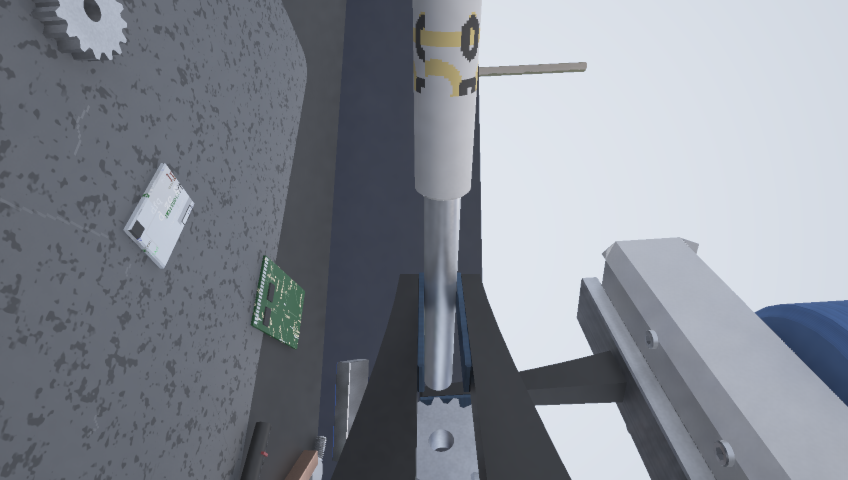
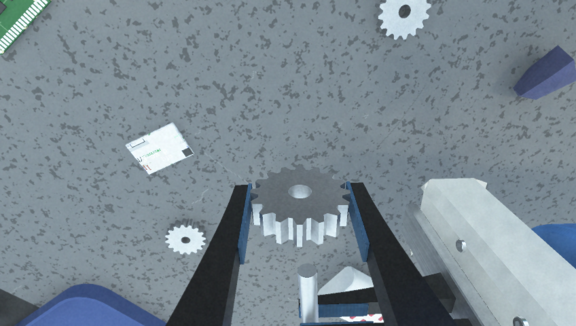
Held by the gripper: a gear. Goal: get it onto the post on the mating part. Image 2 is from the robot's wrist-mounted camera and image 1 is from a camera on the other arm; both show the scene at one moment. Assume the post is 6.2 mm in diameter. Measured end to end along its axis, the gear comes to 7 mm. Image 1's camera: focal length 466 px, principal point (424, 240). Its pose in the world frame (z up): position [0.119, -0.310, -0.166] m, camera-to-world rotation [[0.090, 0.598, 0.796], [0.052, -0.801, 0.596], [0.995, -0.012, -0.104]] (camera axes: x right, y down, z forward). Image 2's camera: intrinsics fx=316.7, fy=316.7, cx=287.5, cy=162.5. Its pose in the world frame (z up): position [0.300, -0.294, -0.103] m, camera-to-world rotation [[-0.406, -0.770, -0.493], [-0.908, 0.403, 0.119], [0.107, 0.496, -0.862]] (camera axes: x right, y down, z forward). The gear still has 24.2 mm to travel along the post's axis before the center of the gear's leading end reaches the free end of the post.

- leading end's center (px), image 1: (441, 440)
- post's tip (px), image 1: (438, 379)
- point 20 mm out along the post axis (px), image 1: (436, 434)
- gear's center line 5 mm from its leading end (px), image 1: (442, 452)
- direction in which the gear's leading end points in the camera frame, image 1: [-0.07, -0.86, -0.50]
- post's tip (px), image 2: (307, 270)
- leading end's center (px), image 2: (299, 211)
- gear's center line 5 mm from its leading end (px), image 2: (299, 197)
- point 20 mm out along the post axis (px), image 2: (303, 220)
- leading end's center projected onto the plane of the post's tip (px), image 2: (304, 273)
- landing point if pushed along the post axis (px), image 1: (443, 375)
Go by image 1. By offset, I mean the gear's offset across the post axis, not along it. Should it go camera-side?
Yes.
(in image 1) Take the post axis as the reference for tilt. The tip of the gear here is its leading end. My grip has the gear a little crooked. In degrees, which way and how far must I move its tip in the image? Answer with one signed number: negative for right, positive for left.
-4°
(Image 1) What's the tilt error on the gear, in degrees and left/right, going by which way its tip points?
4° left
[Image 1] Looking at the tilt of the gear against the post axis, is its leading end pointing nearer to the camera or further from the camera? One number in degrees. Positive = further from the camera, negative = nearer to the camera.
+3
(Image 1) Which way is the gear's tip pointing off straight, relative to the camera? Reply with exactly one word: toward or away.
away
